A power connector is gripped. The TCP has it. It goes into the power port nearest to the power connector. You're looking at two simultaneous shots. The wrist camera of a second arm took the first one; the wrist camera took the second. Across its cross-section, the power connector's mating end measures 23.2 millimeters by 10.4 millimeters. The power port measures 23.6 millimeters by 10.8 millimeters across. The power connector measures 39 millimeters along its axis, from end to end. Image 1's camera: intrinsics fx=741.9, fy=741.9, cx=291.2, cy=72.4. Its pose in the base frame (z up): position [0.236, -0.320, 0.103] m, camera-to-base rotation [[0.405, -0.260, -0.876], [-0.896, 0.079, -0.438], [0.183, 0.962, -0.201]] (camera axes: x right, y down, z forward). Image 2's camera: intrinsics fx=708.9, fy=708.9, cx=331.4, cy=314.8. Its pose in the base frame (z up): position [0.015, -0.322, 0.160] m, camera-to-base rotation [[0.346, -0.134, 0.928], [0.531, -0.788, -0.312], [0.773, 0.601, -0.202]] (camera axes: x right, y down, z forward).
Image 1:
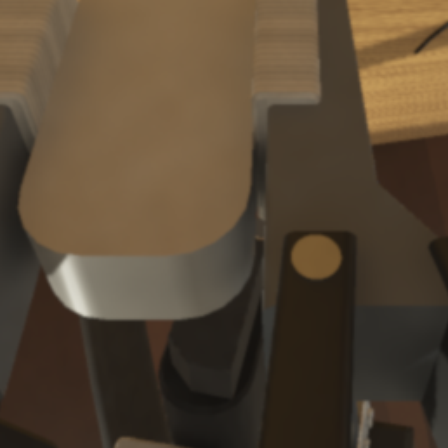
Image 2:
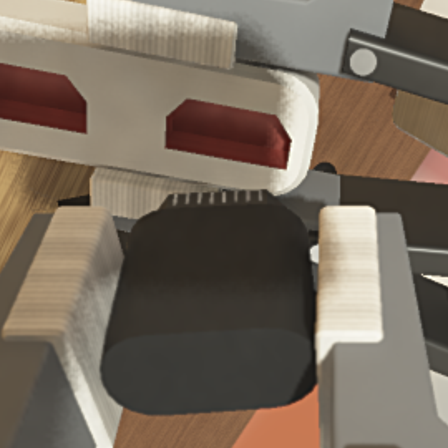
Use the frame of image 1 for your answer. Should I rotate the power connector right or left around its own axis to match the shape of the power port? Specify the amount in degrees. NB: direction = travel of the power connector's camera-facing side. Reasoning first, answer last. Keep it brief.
Across its tip, its midline runs from [184, 288] to [250, 300]
Matched to the power port, that would run from [183, 293] to [251, 294]
So it's rolled about 11° left
Answer: right, 11°
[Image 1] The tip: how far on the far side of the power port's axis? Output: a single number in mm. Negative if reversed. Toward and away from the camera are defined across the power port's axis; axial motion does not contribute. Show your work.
Image 1: tip at [217, 294], power port at [161, 212]
Image 2: tip at [221, 217], power port at [229, 133]
Let g be the gap along the axis, d the offset away from image 1's camera, and s the offset to the right in image 1
s ≈ 5.6 mm
In image 1 it looks 14.0 mm out along the axis: 0.57 g - 0.82 d + 0.04 s = 14.0
In image 2 it looks 2.5 mm across the axis (right is positive): -0.99 d - 0.11 s = 2.5
Solving: g = 19.6 mm, d = -3.1 mm
Answer: -3.1
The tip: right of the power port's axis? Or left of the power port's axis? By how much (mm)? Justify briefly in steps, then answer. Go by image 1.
Tip at [217, 294], power port at [161, 212]
Gap along the axis ≈ 19.5 mm
Pushed straight in, it lands at [206, 223]
Its miss has a component of 42.5 px right
Scale that way ≈ 7.57 px/mm
Offset = 42.5 / 7.57 = 5.6 mm
Answer: right, 5.6 mm
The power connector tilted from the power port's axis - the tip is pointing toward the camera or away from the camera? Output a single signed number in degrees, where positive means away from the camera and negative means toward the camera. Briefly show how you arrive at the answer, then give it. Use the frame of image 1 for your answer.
Tip at [217, 294]
30 mm back along its center line: [225, 390]
If it were straight, that would be at [229, 374]
The difference has a component of 14.8 px toward the camera
At about 5.53 px/mm, that's 14.8 / 5.53 = 2.7 mm
Its rear end leans asin(2.7 / 30) = 5° that way, so its tip points away from the camera
Answer: 5
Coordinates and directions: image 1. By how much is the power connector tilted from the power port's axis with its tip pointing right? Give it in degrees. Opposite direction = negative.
2
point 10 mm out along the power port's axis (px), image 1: [170, 251]
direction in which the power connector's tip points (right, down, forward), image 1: [0.01, -0.76, -0.64]
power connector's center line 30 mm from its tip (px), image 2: [215, 330]
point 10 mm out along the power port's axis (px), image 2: [222, 158]
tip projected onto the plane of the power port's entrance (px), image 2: [234, 164]
